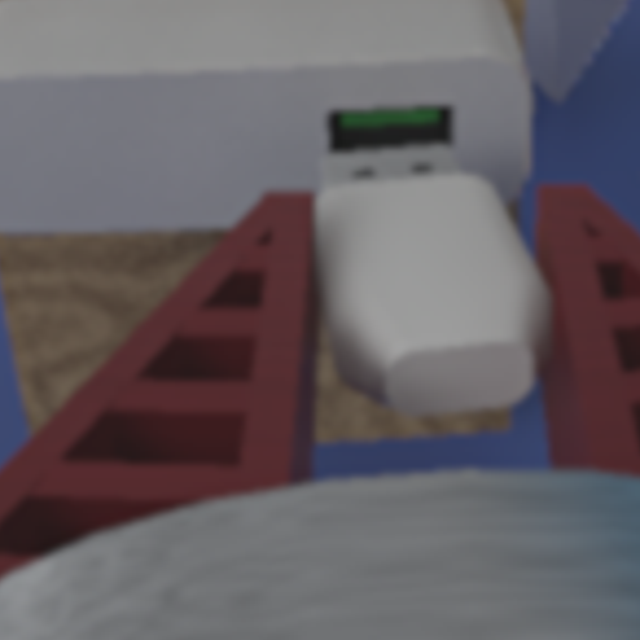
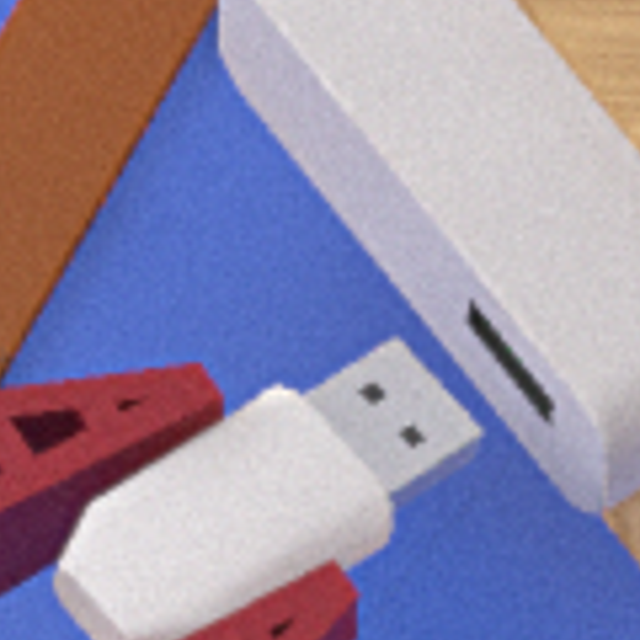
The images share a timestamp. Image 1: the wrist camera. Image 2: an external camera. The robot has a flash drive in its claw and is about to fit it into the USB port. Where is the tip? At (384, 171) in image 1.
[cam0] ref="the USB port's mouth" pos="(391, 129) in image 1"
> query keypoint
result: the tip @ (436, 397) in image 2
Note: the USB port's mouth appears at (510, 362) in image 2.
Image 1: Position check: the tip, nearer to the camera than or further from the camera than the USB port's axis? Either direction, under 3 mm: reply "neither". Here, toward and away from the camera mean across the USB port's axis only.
neither

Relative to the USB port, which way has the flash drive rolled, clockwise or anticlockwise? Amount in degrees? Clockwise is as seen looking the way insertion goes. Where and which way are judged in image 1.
0 degrees

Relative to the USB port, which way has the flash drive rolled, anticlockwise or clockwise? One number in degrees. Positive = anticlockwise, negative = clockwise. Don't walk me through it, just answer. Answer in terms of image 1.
0

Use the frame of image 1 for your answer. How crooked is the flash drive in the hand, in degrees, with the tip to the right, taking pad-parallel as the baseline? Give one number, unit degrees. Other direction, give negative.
-8

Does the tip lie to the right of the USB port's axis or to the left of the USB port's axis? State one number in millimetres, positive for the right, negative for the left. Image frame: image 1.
-1

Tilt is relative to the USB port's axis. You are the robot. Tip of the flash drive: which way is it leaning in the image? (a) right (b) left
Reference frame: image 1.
b

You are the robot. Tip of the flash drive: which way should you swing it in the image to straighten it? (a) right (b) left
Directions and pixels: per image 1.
a

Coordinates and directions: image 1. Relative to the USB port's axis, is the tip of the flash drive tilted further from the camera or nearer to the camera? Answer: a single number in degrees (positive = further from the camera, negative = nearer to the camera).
10

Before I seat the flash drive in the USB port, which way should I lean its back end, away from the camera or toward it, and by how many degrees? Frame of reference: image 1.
Away from the camera, by 10 degrees.

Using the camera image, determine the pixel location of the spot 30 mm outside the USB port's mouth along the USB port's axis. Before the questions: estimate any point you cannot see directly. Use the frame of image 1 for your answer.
(417, 316)

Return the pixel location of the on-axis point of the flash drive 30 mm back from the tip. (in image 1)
(438, 318)

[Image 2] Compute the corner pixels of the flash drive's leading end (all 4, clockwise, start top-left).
(396, 334), (485, 431), (475, 459), (387, 363)

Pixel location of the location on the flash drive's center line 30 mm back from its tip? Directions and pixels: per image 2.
(175, 565)

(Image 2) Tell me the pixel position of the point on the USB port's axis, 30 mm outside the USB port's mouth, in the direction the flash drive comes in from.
(231, 541)

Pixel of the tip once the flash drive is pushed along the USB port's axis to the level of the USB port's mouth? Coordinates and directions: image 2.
(502, 354)

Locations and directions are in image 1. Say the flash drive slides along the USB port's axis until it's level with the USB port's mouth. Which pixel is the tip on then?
(380, 132)
